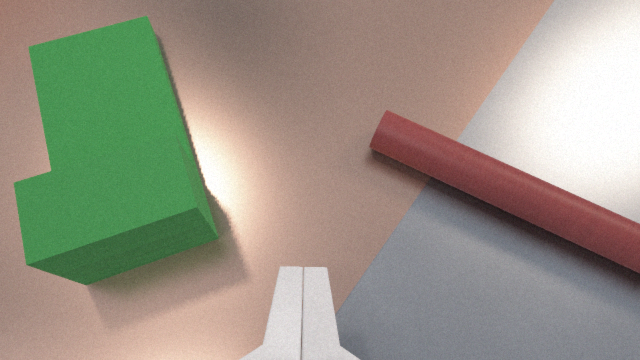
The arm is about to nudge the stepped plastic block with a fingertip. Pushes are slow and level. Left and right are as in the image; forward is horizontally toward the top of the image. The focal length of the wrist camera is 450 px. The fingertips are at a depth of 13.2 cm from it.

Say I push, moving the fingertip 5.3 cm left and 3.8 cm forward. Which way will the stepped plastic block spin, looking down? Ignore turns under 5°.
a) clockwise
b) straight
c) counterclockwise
b
